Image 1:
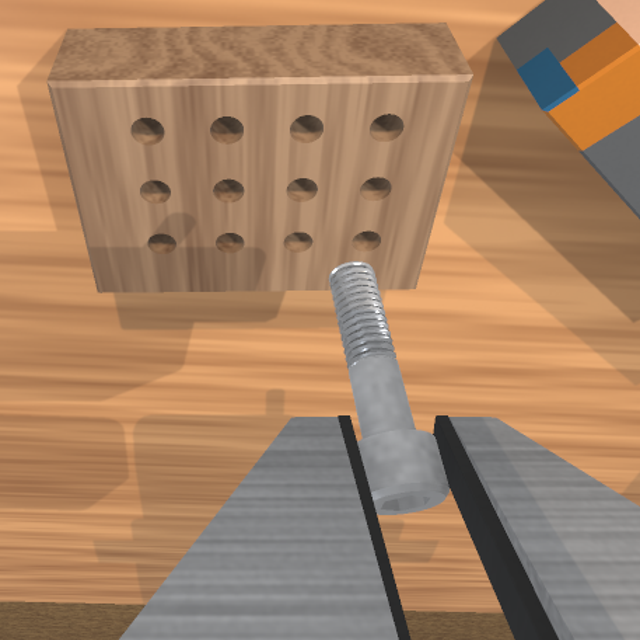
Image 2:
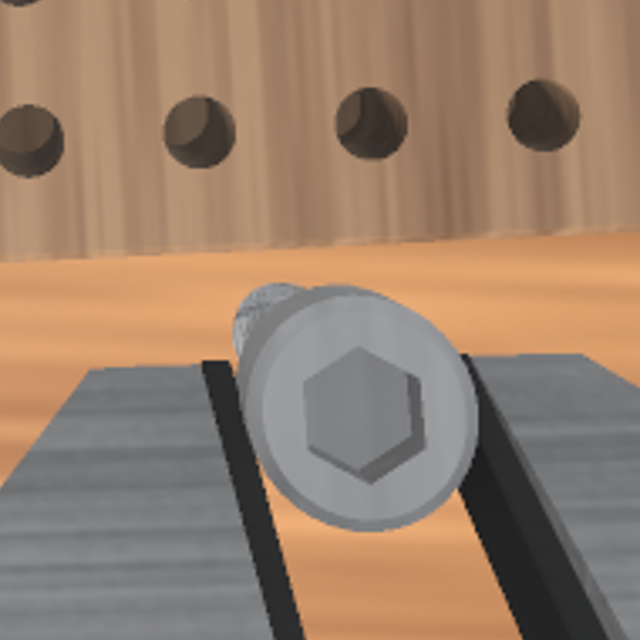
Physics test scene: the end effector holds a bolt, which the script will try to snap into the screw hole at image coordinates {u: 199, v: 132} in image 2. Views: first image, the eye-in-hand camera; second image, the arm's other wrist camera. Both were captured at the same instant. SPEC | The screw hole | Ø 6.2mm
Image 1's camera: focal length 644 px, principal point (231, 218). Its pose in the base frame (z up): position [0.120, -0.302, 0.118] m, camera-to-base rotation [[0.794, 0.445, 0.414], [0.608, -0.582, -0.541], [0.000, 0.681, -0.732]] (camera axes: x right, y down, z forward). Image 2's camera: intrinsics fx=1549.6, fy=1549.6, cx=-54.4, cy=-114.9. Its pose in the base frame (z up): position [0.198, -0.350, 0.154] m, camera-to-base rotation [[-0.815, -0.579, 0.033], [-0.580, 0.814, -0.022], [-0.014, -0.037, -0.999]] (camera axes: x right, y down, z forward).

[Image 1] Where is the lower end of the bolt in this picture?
(350, 273)
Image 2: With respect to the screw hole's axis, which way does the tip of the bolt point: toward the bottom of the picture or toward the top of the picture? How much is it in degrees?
down, 7.5°
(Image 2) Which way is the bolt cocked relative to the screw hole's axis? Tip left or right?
right
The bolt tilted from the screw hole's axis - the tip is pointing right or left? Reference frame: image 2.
right
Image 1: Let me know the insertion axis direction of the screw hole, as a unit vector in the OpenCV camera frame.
[0.00, -0.68, 0.73]
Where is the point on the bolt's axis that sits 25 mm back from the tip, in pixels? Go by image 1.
(397, 470)
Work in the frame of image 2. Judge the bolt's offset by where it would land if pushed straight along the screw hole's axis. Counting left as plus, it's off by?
1.4 mm
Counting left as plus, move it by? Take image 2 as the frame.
-1.4 mm
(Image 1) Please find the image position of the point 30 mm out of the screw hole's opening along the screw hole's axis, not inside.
(324, 246)
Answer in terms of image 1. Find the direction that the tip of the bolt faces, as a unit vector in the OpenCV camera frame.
[-0.08, -0.77, 0.63]
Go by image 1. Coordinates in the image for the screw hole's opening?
(306, 129)
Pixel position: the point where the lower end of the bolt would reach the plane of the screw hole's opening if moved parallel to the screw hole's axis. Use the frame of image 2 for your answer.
(183, 210)
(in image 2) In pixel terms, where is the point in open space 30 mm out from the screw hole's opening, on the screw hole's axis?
(267, 188)
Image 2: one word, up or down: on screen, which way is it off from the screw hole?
down
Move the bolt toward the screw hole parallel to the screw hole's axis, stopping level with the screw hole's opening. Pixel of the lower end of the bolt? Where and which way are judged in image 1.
(318, 98)
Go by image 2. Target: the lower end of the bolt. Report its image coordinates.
(282, 333)
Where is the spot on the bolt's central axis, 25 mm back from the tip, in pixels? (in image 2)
(351, 402)
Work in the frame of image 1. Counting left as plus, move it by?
3.0 mm
